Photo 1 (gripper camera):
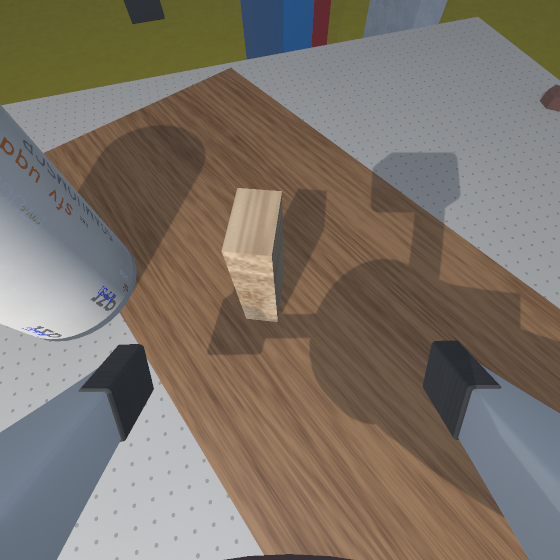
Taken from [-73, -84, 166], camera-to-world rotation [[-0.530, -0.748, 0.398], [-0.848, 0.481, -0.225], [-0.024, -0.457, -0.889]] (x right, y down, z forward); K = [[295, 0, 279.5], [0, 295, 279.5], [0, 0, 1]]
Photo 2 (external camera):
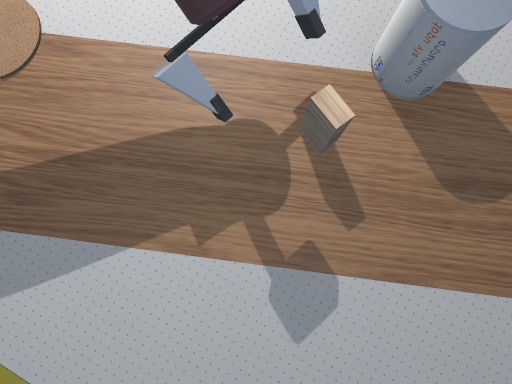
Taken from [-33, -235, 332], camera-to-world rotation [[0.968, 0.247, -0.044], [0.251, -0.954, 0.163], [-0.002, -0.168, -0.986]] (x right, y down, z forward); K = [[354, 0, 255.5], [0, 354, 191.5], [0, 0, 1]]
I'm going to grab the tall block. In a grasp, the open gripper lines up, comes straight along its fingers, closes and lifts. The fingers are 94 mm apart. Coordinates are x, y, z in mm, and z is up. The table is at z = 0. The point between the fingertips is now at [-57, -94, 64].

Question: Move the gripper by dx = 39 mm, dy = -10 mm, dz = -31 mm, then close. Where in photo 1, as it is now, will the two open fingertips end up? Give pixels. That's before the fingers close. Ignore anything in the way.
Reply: [167, 300] and [356, 297]

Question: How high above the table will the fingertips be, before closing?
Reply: 32 mm

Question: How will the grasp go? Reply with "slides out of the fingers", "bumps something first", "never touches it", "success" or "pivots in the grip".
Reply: success
